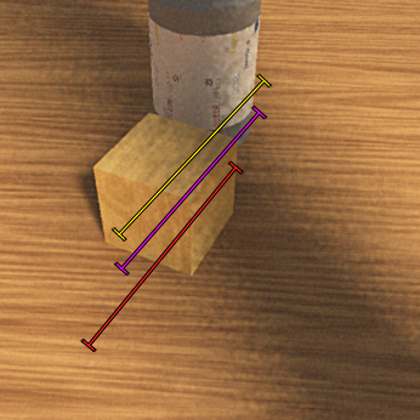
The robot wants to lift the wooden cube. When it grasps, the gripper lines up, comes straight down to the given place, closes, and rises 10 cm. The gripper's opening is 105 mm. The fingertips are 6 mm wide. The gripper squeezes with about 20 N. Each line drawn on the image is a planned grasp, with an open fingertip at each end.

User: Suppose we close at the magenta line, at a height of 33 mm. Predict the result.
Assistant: It's held firmly, and lifts cleanly.
